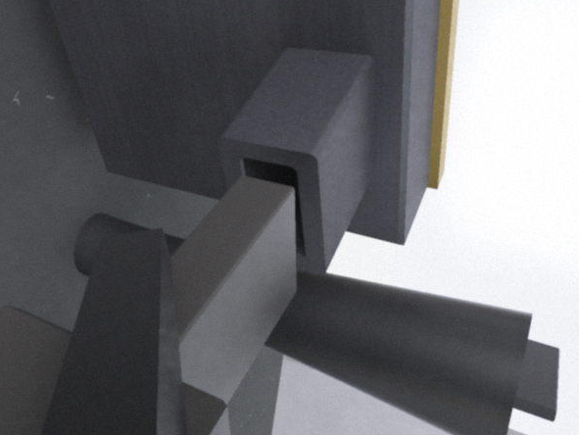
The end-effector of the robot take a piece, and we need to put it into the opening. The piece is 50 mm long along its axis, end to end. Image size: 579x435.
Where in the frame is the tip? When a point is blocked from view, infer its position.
[269, 235]
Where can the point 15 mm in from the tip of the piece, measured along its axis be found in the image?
[218, 305]
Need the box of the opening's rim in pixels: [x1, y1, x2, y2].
[241, 158, 303, 256]
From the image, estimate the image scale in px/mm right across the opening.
6.5
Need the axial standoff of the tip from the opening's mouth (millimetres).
10.0
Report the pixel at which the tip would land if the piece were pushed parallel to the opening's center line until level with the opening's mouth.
[296, 188]
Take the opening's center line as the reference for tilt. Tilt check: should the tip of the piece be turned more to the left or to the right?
left
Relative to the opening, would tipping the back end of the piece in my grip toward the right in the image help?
Yes
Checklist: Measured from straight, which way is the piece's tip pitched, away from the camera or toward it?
The tip is pitched 8° away from the camera.
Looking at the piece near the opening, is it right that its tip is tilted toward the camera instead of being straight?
No
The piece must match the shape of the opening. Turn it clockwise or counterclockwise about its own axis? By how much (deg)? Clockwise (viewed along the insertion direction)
0 degrees
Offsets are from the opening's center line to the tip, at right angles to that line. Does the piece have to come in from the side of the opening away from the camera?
No
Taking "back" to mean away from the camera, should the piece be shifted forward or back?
back
